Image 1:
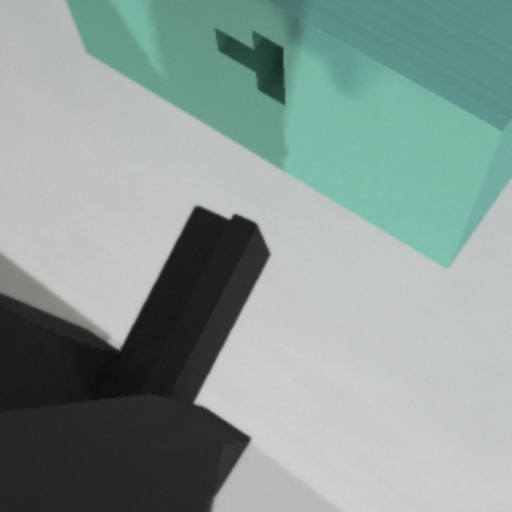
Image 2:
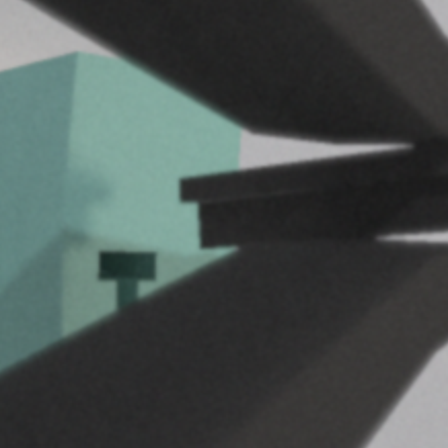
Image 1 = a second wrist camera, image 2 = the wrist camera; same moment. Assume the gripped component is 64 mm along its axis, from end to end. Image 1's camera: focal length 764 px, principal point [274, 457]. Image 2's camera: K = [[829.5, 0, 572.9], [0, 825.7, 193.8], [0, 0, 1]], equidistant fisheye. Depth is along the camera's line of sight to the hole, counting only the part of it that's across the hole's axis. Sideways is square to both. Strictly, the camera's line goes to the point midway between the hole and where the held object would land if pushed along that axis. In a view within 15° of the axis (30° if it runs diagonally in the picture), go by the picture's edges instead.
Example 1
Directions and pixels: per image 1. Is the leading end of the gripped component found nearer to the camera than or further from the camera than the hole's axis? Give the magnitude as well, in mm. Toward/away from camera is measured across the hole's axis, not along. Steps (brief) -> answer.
Image 1: tip at [232, 223], hole at [250, 58]
Image 2: tip at [203, 214], hole at [127, 286]
Let g be the gap along the axis, d the offset away from image 1's camera, and s the offset to the right in image 1
s ≈ 10.0 mm
In image 1 it looks 14.2 mm out along the axis: 0.87 g + 0.49 d - 0.03 s = 14.2
In image 2 it looks 8.0 mm out along the axis: 0.52 g + 0.83 d + 0.22 s = 8.0
Solving: g = 19.7 mm, d = -5.3 mm
Answer: 5.3 mm nearer
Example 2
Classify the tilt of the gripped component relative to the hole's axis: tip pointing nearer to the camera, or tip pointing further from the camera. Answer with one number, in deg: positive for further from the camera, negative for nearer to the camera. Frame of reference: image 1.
-5
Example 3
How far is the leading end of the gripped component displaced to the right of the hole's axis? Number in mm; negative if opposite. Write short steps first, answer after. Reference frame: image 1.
Tip at [232, 223], hole at [250, 58]
Gap along the axis ≈ 19.5 mm
Pushed straight in, it lands at [325, 99]
Its miss has a component of 85.5 px to the right
Scale that way ≈ 8.59 px/mm
Offset = 85.5 / 8.59 = 10.0 mm
Answer: 10.0
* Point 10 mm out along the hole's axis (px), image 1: [202, 118]
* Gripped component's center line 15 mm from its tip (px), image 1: [172, 337]
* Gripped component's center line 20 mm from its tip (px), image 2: [325, 202]
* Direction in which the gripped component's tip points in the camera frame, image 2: [-0.94, 0.09, 0.33]
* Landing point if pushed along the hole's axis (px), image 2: [127, 209]
